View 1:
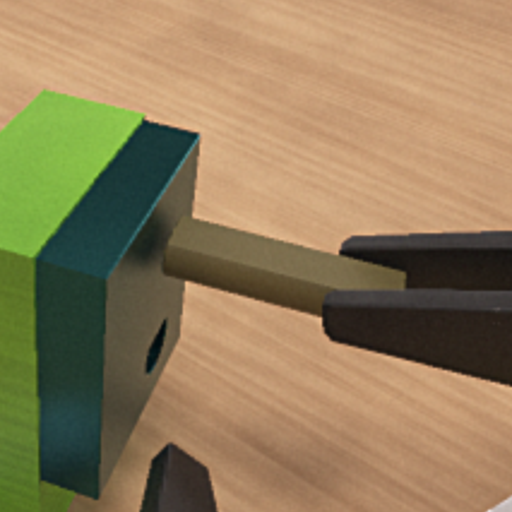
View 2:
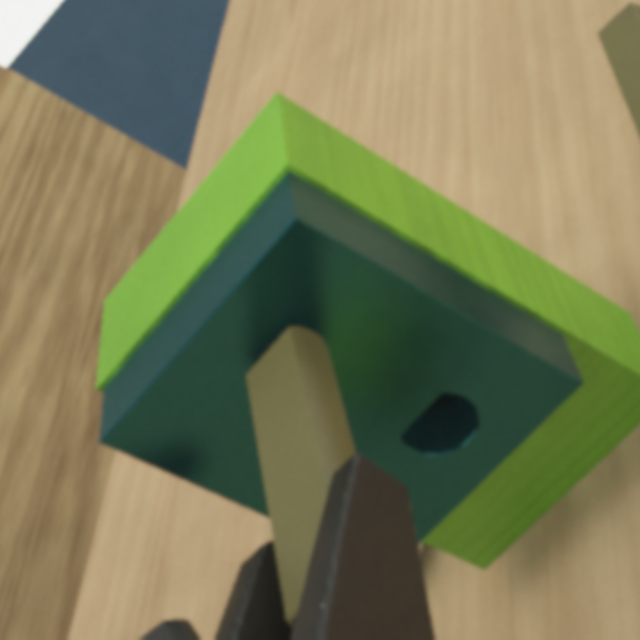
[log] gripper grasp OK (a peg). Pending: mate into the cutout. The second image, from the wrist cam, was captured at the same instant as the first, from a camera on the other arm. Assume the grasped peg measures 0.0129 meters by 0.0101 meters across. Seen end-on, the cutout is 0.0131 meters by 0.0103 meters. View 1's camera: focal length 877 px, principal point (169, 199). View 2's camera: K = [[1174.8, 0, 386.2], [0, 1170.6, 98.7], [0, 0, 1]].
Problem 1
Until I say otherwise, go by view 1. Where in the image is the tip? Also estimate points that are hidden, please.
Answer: (171, 243)
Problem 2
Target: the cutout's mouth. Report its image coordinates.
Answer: (156, 345)
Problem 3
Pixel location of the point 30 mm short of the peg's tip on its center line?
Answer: (320, 282)
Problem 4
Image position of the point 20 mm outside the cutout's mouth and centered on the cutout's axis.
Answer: (243, 372)
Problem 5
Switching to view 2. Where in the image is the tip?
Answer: (286, 359)
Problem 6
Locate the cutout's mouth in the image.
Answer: (438, 424)
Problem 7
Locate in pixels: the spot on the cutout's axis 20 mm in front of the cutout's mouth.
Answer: (464, 520)
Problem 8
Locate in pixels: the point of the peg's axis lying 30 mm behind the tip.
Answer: (318, 506)
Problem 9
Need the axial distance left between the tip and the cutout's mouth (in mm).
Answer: 1.7 mm
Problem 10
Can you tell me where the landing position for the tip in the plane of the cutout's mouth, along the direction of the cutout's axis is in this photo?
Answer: (285, 352)
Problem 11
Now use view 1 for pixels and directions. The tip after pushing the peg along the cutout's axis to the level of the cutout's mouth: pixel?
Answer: (163, 241)
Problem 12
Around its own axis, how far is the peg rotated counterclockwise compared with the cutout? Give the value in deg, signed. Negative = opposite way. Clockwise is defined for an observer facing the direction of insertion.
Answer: -1.8
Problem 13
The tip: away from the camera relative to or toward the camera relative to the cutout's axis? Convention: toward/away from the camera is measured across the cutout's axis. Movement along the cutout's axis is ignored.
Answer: Toward
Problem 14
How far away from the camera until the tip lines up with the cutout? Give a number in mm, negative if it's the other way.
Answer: 21.5
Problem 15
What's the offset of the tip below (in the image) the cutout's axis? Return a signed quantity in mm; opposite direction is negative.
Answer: -21.2
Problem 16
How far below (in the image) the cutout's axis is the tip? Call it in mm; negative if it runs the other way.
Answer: -21.2
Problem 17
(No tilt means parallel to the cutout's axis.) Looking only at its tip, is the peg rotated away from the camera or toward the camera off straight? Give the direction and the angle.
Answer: Toward the camera, 3.8°
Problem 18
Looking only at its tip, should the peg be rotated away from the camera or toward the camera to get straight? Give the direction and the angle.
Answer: Away from the camera, 3.8°
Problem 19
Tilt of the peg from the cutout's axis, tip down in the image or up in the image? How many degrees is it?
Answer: Down, 1.0°
